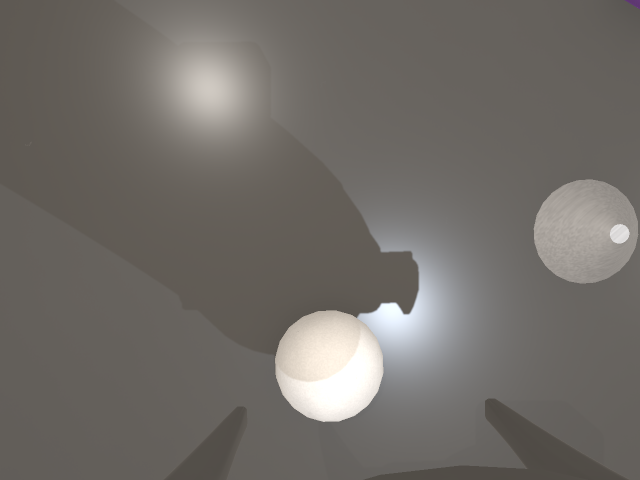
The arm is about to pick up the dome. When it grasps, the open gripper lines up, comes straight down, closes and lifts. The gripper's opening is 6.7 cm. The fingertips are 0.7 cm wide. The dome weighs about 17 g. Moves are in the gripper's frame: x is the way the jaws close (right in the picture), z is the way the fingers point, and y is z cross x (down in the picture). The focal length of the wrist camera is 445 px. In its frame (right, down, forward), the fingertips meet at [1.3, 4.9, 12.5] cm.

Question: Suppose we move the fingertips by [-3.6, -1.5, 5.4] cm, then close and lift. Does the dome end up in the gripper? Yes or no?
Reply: No

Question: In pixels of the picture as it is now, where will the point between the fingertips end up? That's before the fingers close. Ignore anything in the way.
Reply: [262, 319]

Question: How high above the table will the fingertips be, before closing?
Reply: 1.6 cm

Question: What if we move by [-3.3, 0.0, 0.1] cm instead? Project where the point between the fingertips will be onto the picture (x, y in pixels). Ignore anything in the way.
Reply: [250, 414]

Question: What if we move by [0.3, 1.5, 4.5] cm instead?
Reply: [362, 400]

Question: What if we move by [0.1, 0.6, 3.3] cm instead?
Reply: [361, 388]

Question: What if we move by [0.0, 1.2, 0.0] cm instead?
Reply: [367, 453]
